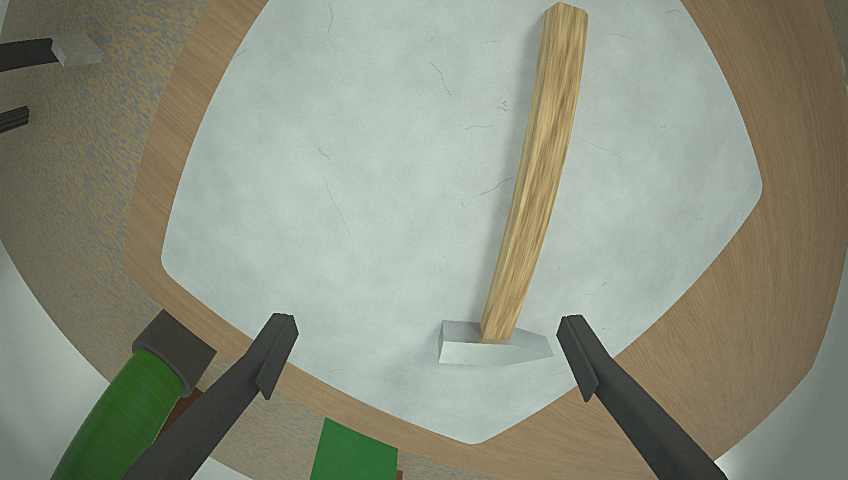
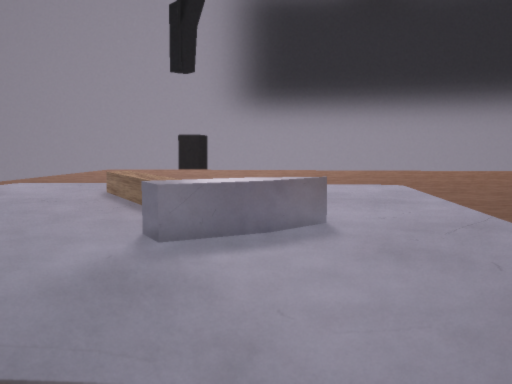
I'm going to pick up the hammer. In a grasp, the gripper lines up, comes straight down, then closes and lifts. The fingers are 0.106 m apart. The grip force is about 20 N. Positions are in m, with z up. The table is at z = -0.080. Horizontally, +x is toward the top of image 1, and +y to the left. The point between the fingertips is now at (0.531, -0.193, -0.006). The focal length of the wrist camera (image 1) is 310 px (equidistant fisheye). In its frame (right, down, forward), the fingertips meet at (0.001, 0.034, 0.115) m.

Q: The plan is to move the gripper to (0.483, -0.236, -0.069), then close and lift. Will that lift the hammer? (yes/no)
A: yes

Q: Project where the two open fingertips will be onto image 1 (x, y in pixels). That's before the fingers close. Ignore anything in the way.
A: (411, 319) and (568, 314)

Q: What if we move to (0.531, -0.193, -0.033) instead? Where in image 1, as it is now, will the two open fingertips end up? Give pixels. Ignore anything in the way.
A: (315, 287) and (539, 288)

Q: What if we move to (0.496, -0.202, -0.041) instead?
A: (347, 331) and (538, 330)
